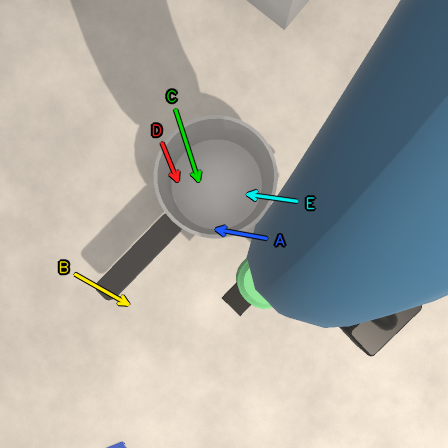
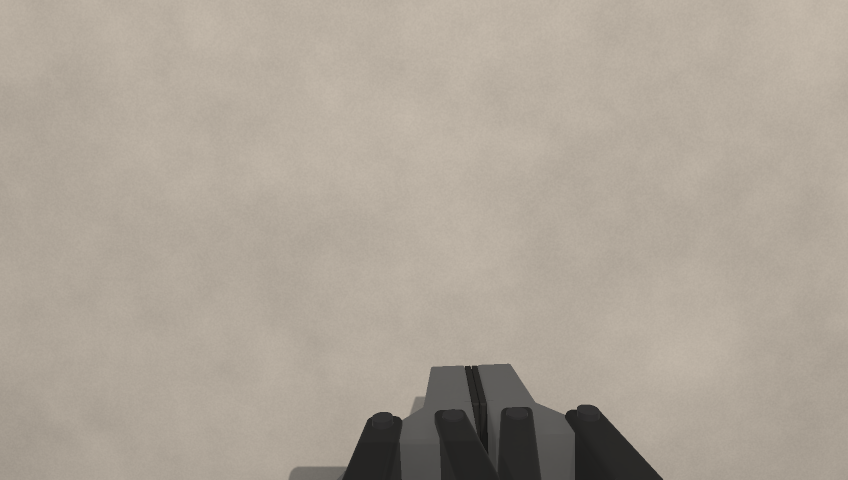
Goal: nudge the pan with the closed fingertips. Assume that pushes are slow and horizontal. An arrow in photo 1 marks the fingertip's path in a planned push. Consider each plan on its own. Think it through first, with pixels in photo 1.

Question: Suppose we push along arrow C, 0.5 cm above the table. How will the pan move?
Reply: Center of mass: (211, 186)
Path: (175, 109) to (198, 180)
Looking along the push, its line passes 1.1 cm right of the center of mass.
Pushing on the right turns it counterclockwise.
Answer: It slides, and turns counterclockwise by about 15° (seen from above).

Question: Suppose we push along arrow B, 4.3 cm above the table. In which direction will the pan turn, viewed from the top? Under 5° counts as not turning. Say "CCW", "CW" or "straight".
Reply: Center of mass: (211, 186)
Path: (75, 274) to (127, 304)
Looking along the push, its line passes 14.1 cm right of the center of mass.
Pushing on the right turns it counterclockwise.
Answer: CCW

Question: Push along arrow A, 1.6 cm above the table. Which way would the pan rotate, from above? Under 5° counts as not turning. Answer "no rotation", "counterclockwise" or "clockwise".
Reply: Center of mass: (211, 186)
Path: (266, 238) to (216, 229)
Looking along the push, its line passes 4.2 cm left of the center of mass.
Pushing on the left turns it clockwise.
Answer: clockwise
